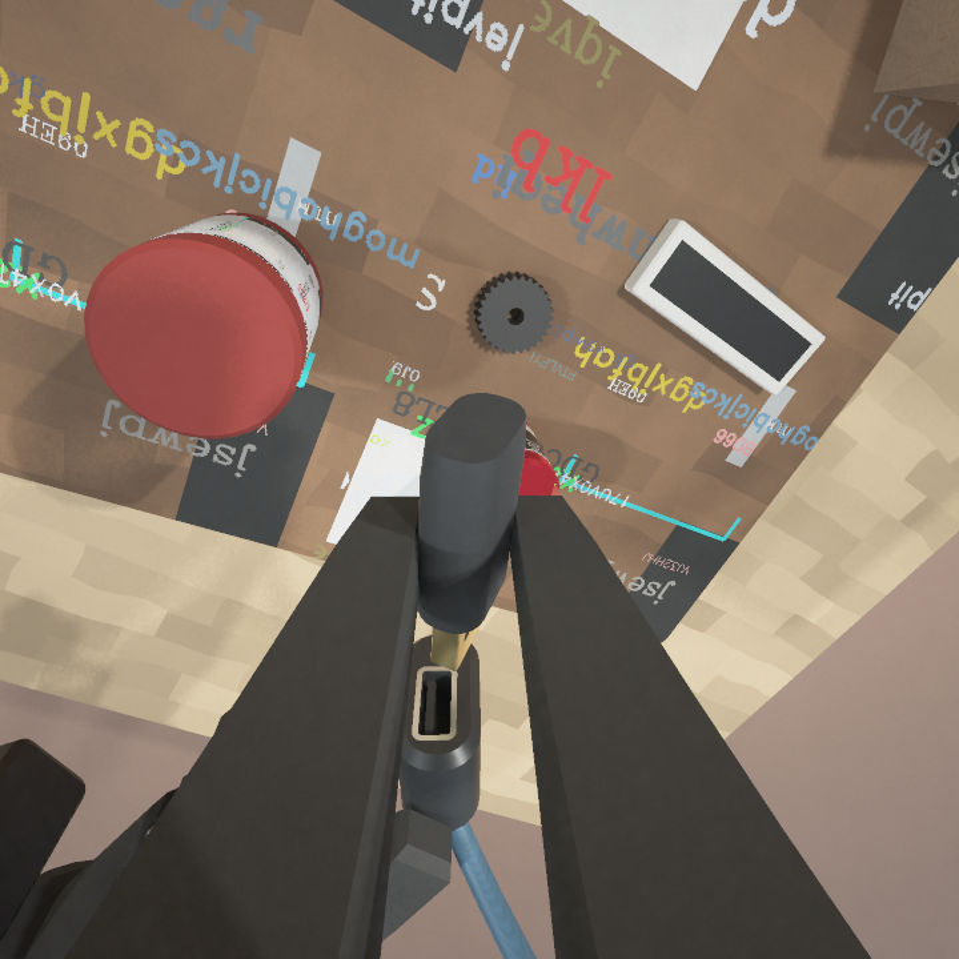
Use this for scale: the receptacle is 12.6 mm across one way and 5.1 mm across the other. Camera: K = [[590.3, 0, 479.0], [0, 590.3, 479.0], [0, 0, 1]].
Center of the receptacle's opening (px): (435, 701)
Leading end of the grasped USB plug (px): (458, 638)
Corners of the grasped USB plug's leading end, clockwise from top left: (460, 608), (484, 617), (456, 673), (430, 662)
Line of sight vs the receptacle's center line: 38 degrees
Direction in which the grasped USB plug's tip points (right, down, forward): [-0.08, 0.78, 0.62]
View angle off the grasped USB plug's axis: 36 degrees
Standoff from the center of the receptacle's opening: 8.9 mm
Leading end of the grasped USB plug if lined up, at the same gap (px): (434, 663)
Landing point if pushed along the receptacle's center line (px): (459, 675)

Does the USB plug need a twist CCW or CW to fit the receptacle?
It needs a 23° twist CCW.

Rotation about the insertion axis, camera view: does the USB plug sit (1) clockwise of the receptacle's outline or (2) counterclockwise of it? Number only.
1

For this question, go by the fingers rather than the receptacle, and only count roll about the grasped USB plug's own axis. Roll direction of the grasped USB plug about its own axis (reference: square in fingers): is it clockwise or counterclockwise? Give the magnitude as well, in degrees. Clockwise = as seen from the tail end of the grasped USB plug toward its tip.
24 degrees clockwise

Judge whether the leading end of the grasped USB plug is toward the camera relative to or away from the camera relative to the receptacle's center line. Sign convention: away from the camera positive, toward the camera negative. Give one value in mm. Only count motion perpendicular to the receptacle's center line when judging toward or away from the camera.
+5.0

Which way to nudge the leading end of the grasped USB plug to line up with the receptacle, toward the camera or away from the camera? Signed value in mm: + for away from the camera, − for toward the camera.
-5.0

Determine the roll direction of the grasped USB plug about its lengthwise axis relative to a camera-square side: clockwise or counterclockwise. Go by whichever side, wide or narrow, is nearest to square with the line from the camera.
Clockwise

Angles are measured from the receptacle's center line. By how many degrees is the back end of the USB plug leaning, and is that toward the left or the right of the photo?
3°, toward the right.

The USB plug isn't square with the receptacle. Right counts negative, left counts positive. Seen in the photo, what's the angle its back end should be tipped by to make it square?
3°

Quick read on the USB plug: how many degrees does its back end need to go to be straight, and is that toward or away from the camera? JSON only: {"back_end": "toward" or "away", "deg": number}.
{"back_end": "away", "deg": 8}

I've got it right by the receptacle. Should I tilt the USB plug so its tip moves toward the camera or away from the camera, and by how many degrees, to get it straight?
Tip toward the camera, 8°
